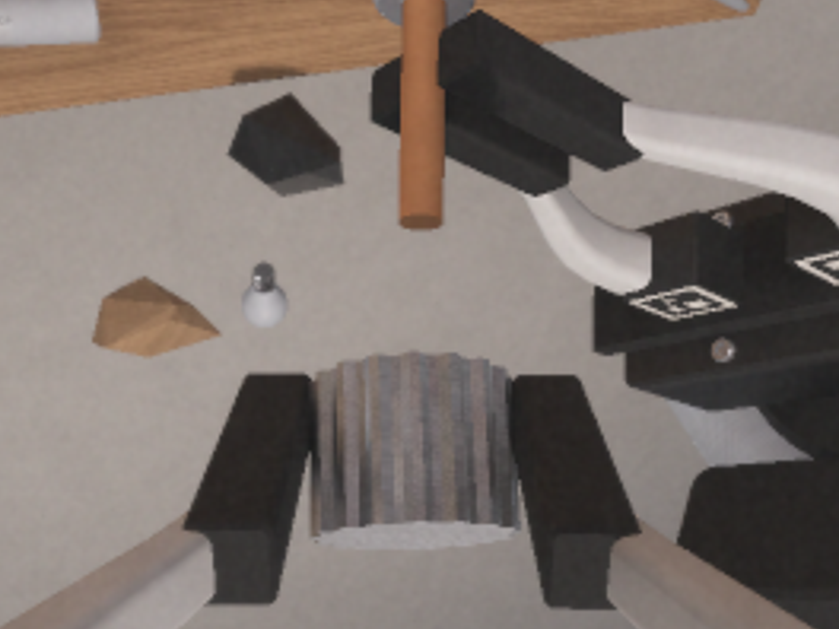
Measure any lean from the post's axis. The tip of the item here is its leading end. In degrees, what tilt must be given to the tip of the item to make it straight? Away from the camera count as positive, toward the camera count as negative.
-5°
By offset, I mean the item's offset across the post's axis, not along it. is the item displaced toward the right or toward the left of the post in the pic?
toward the left
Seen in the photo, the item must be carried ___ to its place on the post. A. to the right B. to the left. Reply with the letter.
A
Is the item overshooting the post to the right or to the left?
left
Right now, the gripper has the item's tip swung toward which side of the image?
Left
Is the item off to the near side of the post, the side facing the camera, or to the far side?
near
